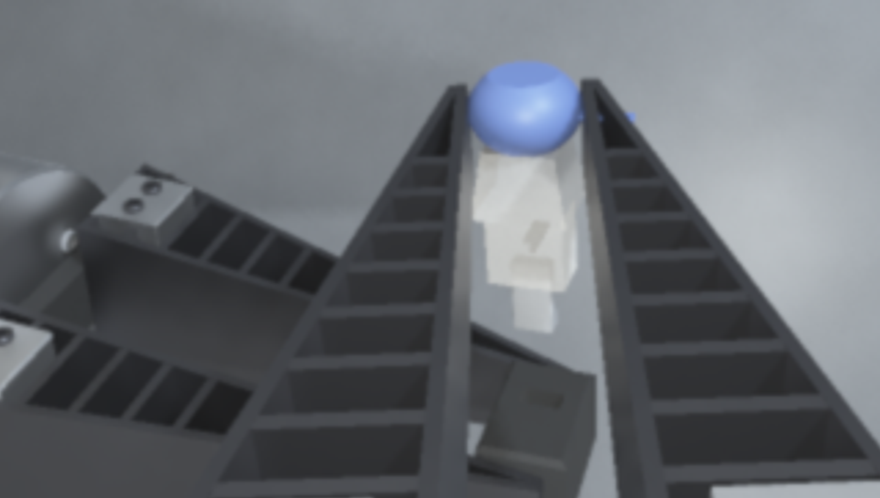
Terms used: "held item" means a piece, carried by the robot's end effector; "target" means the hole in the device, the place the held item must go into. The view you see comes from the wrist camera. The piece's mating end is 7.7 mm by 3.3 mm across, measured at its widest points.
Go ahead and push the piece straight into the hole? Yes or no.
No. Tilt the piece's tail end 6° toward the camera, pivoting on its leading end. Move the piece 0.8 mm right and 2.4 mm away from the camera. Then push it straight in.
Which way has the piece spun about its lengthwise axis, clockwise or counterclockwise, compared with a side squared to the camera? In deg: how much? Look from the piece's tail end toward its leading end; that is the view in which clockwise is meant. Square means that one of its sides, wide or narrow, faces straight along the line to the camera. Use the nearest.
Clockwise, 18°
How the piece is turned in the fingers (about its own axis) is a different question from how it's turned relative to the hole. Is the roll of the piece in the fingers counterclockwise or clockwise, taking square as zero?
Clockwise
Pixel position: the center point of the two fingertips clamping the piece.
[525, 122]
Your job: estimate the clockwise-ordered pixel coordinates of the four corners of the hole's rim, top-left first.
[523, 387], [565, 394], [560, 409], [518, 401]
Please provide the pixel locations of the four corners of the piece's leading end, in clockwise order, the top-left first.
[518, 318], [557, 323], [552, 333], [513, 328]
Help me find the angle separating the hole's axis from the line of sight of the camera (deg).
47°
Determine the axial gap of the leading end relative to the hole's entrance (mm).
20.5 mm
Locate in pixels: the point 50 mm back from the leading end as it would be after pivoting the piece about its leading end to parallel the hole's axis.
[527, 95]
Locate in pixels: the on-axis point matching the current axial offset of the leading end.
[539, 317]
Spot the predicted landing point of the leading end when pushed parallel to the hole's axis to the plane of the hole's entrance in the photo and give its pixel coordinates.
[538, 406]
